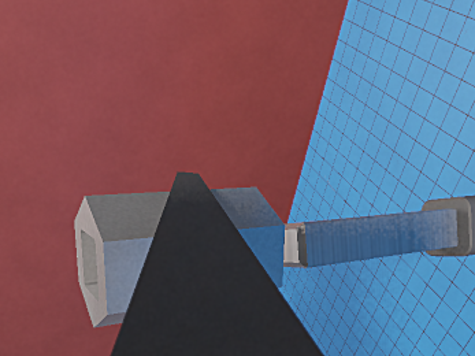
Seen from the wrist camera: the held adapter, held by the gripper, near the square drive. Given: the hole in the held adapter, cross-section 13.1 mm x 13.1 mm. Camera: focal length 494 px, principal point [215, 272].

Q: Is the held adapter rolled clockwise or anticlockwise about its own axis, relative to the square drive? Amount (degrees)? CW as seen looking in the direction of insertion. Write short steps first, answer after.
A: Across its leading end, its midline runs from [254, 297] to [257, 190]
Matched to the square drive, that would run from [259, 299] to [251, 190]
So it's rolled about 12° clockwise
=> 12° clockwise

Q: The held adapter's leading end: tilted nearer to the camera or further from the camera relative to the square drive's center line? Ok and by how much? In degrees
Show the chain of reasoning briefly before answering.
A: Leading end at [255, 245]
30 mm back along its center line: [140, 258]
If it were straight, that would be at [139, 258]
The difference has a component of 0.6 px nearer to the camera
At about 1.33 px/mm, that's 0.6 / 1.33 = 0.5 mm
Its back end leans asin(0.5 / 30) = 1° that way, so its leading end points further from the camera
=> 1° further

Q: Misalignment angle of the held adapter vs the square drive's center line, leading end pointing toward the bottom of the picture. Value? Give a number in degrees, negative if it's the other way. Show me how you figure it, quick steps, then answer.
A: Leading end at [255, 245]
30 mm back along its center line: [140, 258]
If it were straight, that would be at [139, 258]
The difference has a component of 0.0 px toward the top of the picture
At about 4.5 px/mm, that's 0.0 / 4.5 = 0.0 mm
Its back end leans asin(0.0 / 30) = 0° that way
=> 0

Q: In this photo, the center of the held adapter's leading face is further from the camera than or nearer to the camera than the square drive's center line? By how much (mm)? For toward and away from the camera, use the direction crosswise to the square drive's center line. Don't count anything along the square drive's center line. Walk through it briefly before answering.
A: Leading end at [255, 245], square drive at [288, 246]
Gap along the axis ≈ 17.5 mm
Pushed straight on, it lands at [312, 239]
Its miss has a component of 25.0 px nearer to the camera
Scale that way ≈ 2.14 px/mm
Offset = 25.0 / 2.14 = 11.7 mm
=> 11.7 mm nearer

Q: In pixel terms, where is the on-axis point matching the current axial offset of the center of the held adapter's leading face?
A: [234, 252]
